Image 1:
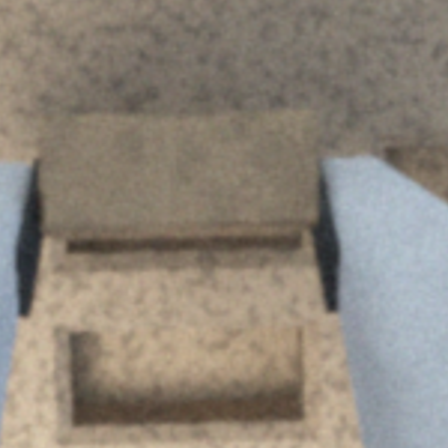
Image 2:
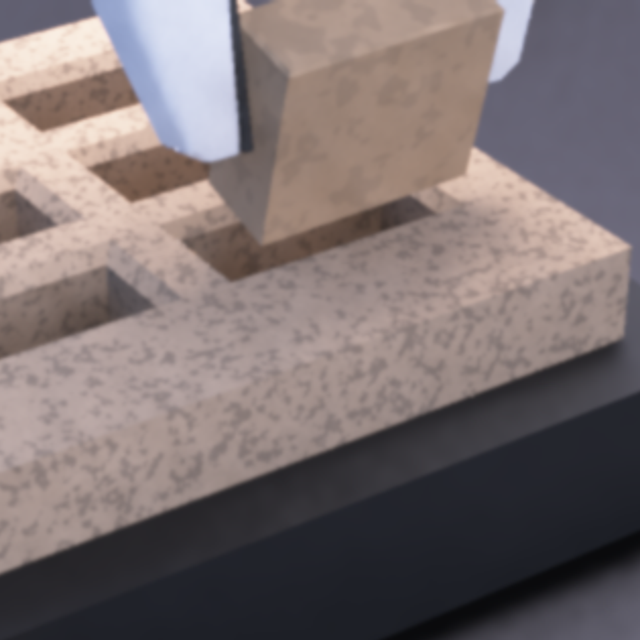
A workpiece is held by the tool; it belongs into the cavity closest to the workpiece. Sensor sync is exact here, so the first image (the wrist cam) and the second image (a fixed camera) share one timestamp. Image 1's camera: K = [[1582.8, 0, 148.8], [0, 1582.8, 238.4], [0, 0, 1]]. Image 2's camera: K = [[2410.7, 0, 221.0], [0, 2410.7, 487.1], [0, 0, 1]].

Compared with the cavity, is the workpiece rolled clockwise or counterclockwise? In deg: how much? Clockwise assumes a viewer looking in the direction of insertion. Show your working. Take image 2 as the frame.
Across its leading end, its midline runs from [234, 217] to [437, 148]
Matched to the cavity, that would run from [234, 217] to [437, 147]
So it's rolled about 0°
Final answer: 0°

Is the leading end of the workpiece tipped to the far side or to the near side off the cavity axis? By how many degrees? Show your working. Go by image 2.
If it were straight, the workpiece would be seen about 62° from end-on
It's seen about 49° from end-on
Its back end leans 62 - 49 = 13° to the near side, so its leading end points to the far side
Final answer: 13° to the far side

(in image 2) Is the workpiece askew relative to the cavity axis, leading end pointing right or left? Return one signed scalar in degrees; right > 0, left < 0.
-7

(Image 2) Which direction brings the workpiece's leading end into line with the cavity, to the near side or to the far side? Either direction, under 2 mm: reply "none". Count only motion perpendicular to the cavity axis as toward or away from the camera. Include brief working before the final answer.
Leading end at [337, 181], cavity at [311, 214]
Gap along the axis ≈ 4.4 mm
Pushed straight in, it lands at [337, 222]
Its miss has a component of 7.2 px to the near side
Scale that way ≈ 4.93 px/mm
Offset = 7.2 / 4.93 = 1.5 mm
Final answer: none
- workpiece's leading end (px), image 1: [171, 188]
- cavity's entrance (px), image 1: [183, 205]
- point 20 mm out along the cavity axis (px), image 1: [188, 249]
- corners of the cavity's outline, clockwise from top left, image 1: [61, 157], [304, 151], [304, 252], [65, 257]
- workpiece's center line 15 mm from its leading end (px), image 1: [177, 175]
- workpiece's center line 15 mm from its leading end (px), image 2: [360, 60]
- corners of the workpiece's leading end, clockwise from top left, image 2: [207, 185], [409, 118], [465, 178], [261, 249]
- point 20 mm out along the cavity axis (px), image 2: [313, 27]
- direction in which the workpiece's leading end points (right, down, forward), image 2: [-0.10, 0.66, 0.75]
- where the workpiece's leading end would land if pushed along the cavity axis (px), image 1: [171, 179]

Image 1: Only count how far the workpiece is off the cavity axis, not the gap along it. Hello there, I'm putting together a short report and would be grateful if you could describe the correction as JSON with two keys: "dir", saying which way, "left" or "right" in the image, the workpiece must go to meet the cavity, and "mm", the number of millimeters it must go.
{"dir": "right", "mm": 1.3}
